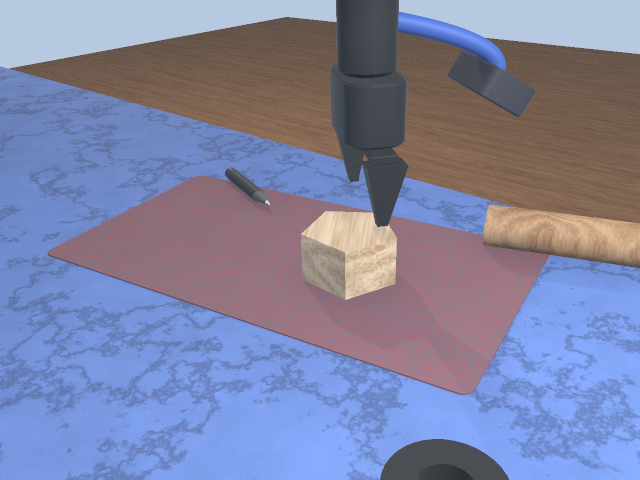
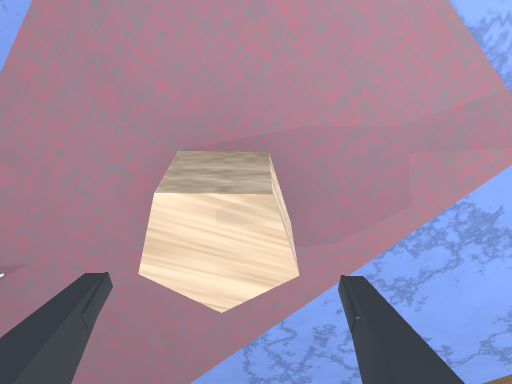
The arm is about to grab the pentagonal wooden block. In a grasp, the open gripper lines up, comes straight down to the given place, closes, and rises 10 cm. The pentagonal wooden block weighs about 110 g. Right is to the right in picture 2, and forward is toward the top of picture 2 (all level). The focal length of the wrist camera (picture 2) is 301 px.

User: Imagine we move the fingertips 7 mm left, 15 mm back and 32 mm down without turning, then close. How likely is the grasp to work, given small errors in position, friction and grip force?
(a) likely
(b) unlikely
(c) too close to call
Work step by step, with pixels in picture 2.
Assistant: Open fingertips: [131, 252] and [305, 254]
Their height above the table: 41 mm
Way in: clear.
The fingers overlap it by 4 mm from their tips.
Width at the pads: 75 mm
Once gripped, the pads press on it about 20° from head-on.
Weight: about 110 g
Center of mass: [222, 226], 3 mm horizontally from the middle of where it's gripped
The pads can hold that.
Answer: a

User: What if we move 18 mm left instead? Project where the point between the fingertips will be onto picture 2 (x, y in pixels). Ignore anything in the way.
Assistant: [179, 280]

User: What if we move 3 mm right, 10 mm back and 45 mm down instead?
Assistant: [239, 227]

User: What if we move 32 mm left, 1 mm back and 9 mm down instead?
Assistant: [147, 265]

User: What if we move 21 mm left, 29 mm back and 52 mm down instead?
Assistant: [200, 247]

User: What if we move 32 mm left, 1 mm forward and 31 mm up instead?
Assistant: [104, 358]

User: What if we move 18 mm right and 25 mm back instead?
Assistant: [270, 322]

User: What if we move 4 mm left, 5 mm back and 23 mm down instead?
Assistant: [222, 250]

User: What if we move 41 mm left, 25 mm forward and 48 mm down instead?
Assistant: [145, 166]
